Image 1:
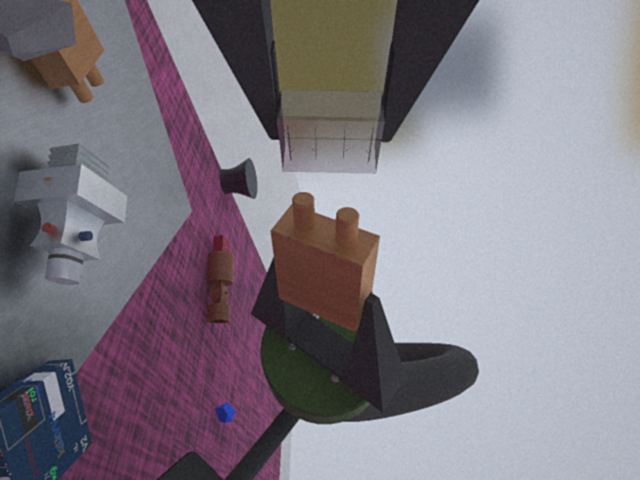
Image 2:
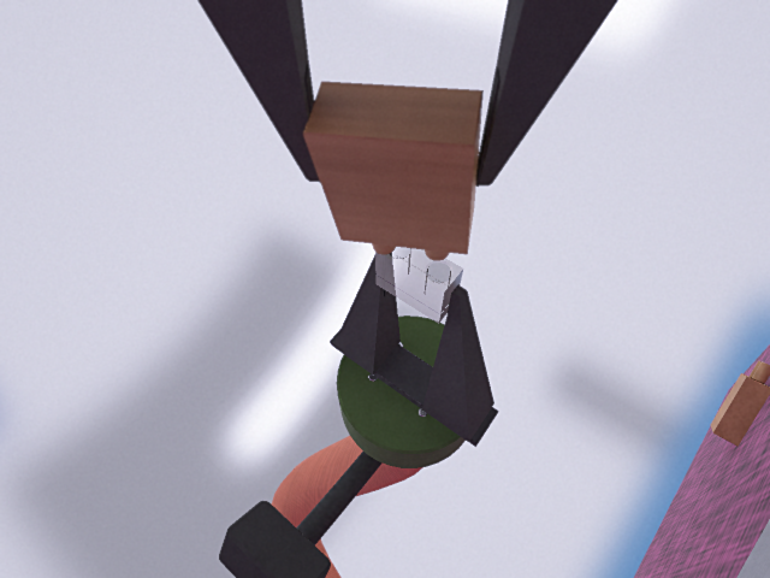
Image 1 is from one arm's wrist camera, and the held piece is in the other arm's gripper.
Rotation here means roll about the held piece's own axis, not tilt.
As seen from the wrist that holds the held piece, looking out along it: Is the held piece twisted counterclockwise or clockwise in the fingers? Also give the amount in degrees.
9 deg clockwise
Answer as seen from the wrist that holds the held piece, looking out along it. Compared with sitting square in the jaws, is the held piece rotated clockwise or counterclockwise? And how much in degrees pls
9 deg clockwise
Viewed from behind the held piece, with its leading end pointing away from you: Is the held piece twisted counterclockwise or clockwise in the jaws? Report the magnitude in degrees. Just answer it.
9 deg clockwise
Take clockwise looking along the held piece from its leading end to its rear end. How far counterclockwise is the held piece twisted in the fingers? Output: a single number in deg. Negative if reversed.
+9
